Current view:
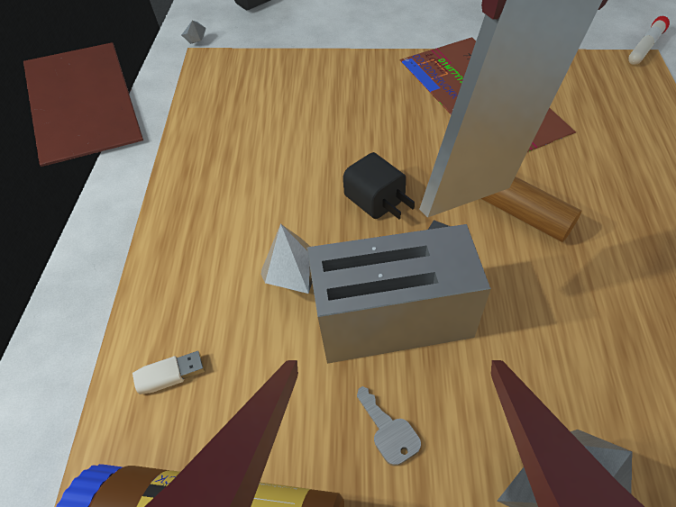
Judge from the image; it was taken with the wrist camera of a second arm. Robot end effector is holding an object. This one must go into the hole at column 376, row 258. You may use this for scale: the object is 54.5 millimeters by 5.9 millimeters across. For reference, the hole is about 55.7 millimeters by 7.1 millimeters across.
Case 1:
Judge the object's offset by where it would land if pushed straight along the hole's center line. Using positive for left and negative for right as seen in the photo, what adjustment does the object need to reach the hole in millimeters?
+41.1 mm
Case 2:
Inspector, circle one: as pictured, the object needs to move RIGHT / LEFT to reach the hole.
Left
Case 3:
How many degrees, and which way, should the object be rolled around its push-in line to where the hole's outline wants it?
25° clockwise.
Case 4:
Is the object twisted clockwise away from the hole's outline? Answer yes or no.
No
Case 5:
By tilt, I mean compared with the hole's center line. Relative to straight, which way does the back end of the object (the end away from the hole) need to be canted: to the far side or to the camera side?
Camera side
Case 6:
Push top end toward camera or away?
toward
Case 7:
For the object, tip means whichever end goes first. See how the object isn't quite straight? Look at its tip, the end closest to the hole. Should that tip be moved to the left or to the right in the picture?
Right
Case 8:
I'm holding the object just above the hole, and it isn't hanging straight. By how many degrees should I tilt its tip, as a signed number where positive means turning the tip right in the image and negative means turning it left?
11°
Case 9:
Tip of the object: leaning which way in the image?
Left
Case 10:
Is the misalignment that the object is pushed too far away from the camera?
Yes
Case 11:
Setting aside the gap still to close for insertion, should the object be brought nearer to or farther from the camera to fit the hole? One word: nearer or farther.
nearer
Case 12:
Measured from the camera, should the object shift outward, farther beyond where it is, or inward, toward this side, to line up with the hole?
Inward
